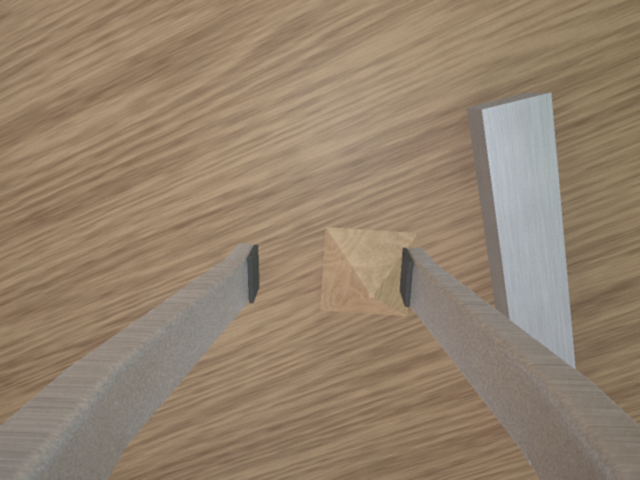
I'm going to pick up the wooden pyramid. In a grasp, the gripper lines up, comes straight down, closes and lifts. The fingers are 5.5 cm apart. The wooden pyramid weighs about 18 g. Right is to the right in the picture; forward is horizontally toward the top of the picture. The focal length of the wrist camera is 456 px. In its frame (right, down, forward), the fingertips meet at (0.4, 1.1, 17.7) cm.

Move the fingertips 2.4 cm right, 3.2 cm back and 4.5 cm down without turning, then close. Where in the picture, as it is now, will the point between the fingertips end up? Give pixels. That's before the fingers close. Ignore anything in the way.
(377, 294)

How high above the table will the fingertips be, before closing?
3.8 cm

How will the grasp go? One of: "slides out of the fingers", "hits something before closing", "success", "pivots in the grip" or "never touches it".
never touches it
